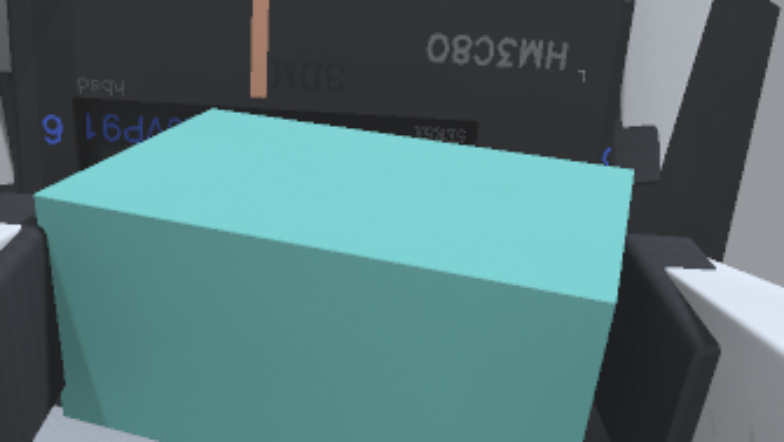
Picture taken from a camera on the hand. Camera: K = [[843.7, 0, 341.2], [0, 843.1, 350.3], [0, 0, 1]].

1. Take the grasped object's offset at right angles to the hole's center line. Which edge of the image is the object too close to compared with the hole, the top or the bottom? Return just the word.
bottom

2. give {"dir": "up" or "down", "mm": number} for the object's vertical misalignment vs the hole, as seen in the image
{"dir": "down", "mm": 1}

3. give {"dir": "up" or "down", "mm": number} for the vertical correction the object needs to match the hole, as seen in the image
{"dir": "up", "mm": 1}

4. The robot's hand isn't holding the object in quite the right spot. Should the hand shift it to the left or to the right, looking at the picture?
It should shift it to the left.

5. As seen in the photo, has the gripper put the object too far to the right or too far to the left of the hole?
It has put it too far to the right.

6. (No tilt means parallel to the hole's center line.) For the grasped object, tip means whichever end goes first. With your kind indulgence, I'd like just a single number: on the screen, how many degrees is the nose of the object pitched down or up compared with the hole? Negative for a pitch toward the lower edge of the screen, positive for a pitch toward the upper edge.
+8°

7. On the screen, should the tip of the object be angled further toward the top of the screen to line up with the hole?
No

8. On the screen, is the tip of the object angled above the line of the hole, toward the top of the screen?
Yes

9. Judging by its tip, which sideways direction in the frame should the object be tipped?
Left

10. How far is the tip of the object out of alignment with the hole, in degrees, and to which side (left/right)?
20 degrees, right

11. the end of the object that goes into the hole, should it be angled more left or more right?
left
